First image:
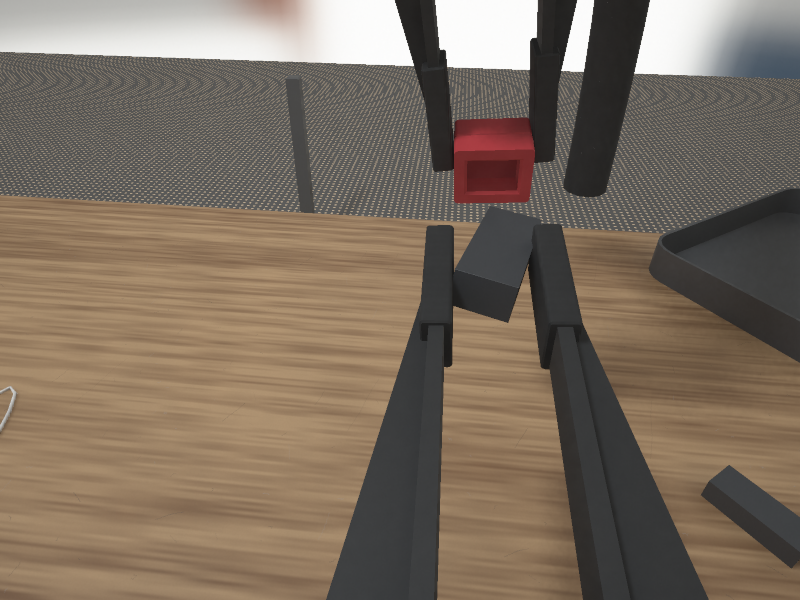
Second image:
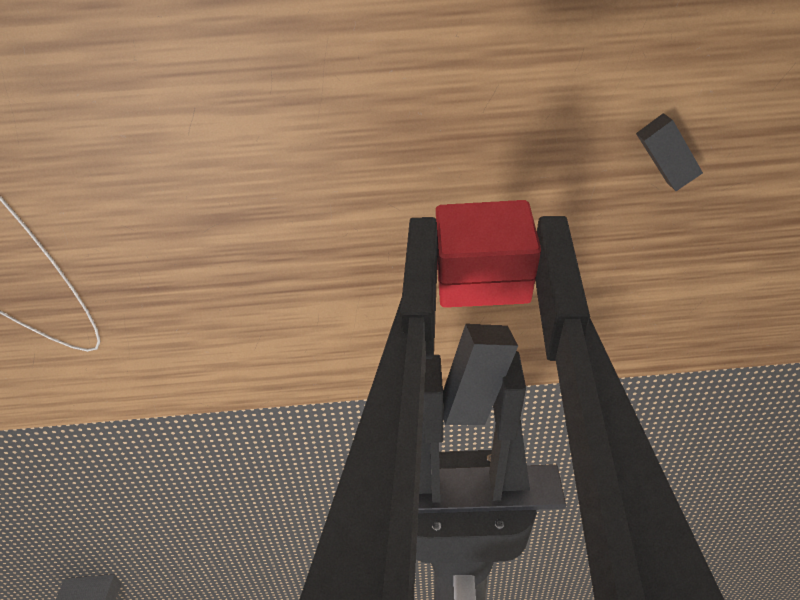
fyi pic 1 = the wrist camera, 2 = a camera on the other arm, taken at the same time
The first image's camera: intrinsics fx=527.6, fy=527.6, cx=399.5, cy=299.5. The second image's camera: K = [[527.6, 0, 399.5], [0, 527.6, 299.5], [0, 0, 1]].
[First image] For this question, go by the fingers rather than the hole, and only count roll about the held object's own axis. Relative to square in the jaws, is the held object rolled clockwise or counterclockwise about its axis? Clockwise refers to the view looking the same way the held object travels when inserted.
Clockwise

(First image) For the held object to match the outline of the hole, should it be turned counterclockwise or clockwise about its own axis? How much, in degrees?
Counterclockwise, 8°

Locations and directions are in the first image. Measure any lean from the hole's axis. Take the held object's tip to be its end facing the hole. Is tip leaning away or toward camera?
away

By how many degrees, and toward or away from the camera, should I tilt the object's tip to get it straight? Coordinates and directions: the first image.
17 degrees, toward the camera.

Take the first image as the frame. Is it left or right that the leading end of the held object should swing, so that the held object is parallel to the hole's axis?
Left

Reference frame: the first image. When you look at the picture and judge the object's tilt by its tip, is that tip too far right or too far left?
The tip is too far right.

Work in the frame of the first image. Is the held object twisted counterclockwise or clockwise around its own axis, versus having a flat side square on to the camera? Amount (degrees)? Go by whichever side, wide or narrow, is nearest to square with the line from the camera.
Counterclockwise, 8°
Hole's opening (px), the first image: (492, 177)
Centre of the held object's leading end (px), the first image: (511, 228)
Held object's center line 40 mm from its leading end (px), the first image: (486, 286)
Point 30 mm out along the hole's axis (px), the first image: (495, 227)
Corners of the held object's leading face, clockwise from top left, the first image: (490, 205), (542, 219), (532, 250), (482, 236)
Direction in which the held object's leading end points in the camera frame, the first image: [0.35, -0.52, 0.78]
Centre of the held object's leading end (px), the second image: (491, 334)
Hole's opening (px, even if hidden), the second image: (482, 278)
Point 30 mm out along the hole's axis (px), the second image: (478, 330)
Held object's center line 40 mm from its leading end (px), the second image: (464, 405)
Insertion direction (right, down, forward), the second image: [-0.07, -0.64, -0.76]
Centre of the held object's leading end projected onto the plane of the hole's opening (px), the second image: (497, 279)
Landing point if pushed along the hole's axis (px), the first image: (506, 175)
